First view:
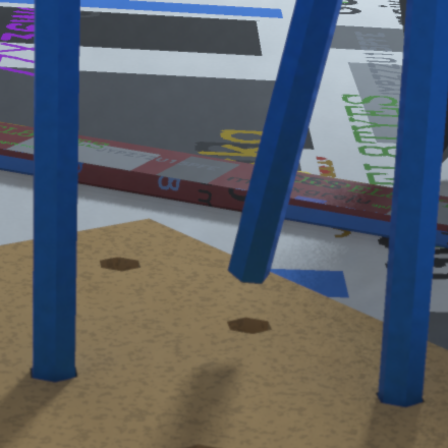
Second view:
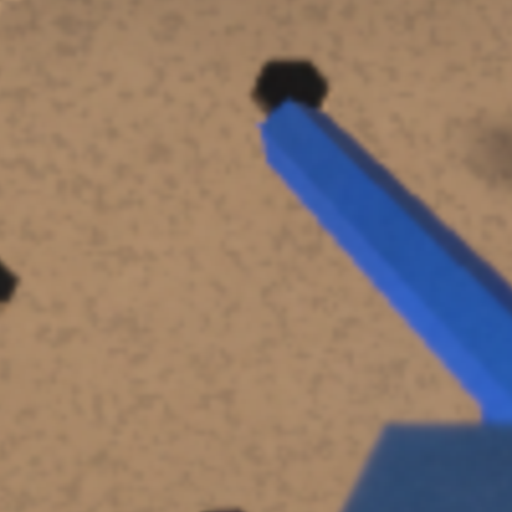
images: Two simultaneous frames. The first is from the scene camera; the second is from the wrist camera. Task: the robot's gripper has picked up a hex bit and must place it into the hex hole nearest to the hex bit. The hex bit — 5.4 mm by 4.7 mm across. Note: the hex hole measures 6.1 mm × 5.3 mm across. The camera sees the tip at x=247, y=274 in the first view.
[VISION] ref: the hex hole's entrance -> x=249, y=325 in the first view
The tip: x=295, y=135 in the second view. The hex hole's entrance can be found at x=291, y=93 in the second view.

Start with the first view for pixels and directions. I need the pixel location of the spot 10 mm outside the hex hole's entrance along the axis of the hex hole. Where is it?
x=252, y=250
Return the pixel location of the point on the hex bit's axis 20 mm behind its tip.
x=284, y=135
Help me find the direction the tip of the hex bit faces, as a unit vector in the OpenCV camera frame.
[-0.28, 0.81, 0.51]
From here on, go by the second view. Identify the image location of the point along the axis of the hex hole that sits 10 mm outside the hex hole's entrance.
x=288, y=146
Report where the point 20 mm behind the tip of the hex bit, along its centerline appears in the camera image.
x=368, y=211
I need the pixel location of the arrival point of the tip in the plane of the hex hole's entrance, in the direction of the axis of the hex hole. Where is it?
x=297, y=99
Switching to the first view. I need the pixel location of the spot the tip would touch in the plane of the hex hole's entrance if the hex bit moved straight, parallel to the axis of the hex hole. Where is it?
x=245, y=326
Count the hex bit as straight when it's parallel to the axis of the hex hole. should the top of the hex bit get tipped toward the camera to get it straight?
no
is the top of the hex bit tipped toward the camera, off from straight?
yes
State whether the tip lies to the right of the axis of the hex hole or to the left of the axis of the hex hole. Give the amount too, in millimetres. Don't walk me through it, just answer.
0 mm
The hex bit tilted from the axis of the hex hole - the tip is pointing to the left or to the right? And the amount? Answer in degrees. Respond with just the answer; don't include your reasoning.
10.1 degrees left
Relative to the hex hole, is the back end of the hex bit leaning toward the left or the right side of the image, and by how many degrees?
Toward the right side, 10.1 degrees
